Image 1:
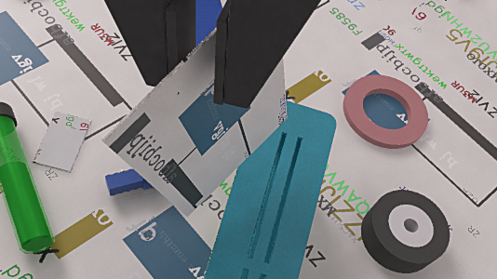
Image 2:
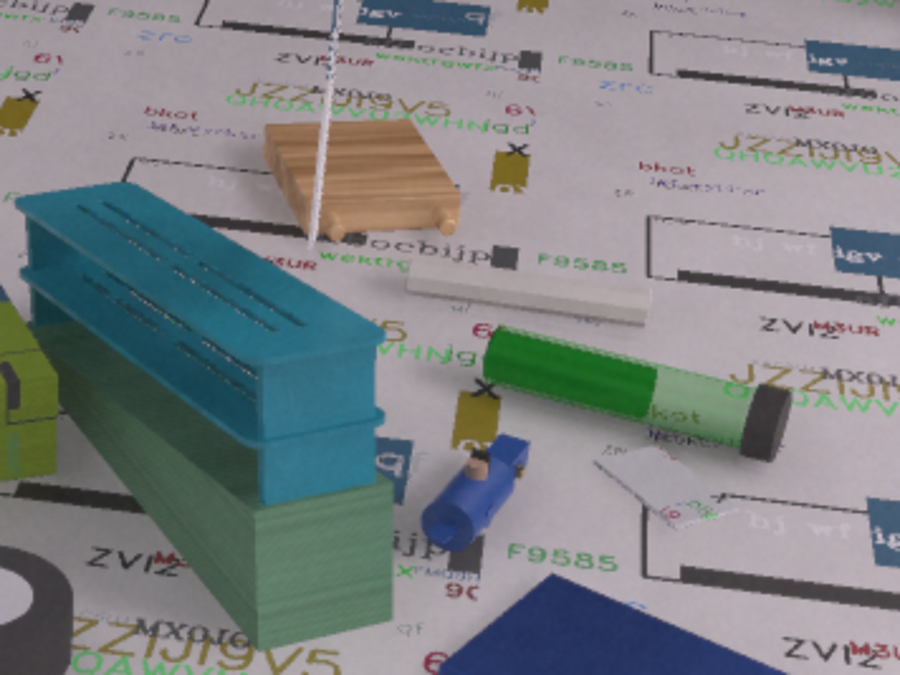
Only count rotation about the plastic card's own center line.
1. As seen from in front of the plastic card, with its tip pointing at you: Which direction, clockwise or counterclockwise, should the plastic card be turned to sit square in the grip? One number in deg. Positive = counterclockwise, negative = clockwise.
-29.8
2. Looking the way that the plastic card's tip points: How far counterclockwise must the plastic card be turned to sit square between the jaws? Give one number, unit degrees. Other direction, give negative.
29.8
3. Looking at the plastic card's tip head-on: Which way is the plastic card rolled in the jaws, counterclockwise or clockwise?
Counterclockwise
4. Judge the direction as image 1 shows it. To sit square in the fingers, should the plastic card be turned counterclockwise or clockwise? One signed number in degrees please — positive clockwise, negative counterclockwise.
-29.8
